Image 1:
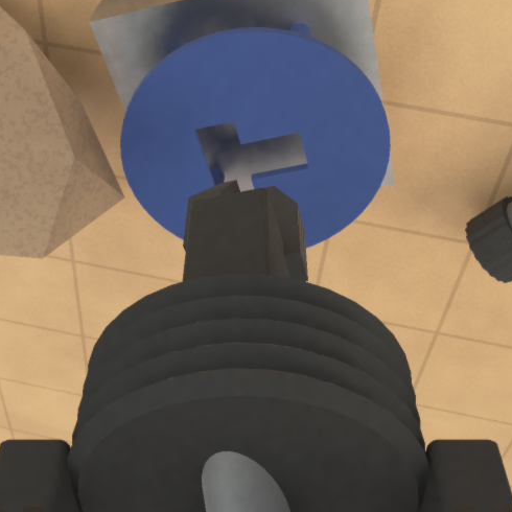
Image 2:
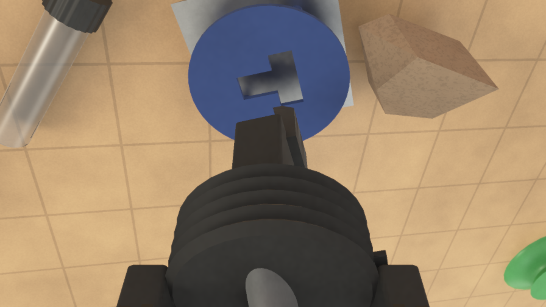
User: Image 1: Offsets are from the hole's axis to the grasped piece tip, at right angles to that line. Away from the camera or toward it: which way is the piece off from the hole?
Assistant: toward
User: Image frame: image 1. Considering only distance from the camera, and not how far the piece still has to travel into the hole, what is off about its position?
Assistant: It is too close to the camera
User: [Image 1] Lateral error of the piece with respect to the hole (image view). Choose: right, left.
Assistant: Left
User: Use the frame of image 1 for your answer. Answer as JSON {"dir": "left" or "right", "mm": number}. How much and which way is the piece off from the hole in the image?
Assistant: {"dir": "left", "mm": 0.9}
